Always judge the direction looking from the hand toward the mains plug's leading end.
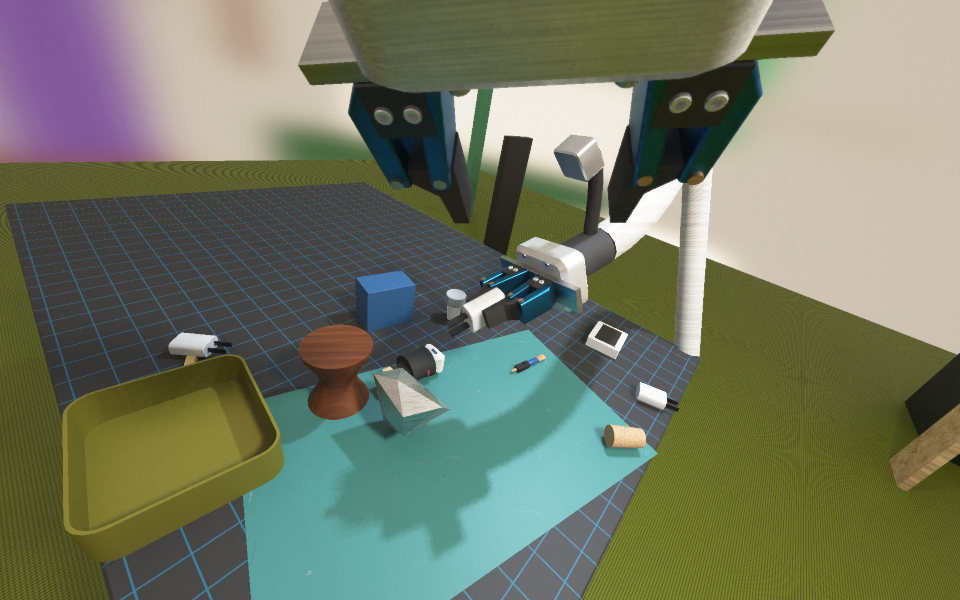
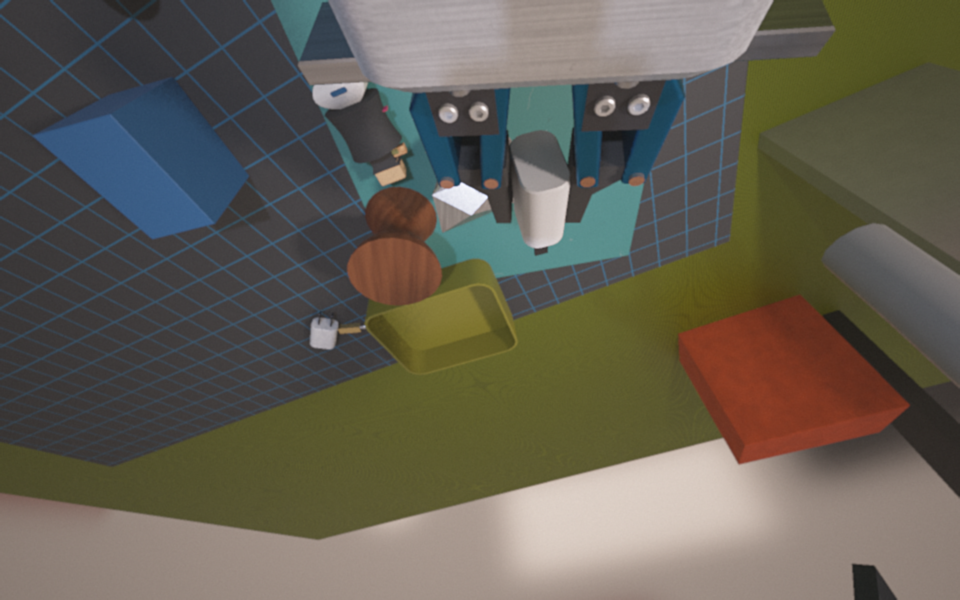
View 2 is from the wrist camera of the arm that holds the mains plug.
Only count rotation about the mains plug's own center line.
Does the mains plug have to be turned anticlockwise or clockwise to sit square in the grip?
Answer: clockwise
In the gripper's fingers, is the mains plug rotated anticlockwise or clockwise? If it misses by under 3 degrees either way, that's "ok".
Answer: anticlockwise
